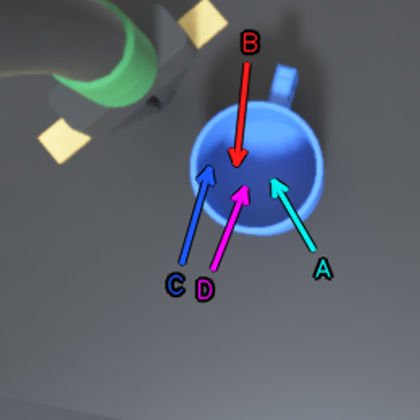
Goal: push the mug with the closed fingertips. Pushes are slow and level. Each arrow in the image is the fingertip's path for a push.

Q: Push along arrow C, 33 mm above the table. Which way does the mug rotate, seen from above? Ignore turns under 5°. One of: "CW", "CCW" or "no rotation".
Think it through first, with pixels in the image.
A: The push goes from [182, 262] to [209, 169].
In the image, it goes mostly up.
The center of mass is at [264, 163].
The push's line passes left of the center of mass.
Pushing up, left of the center of mass, turns it clockwise.
Answer: CW
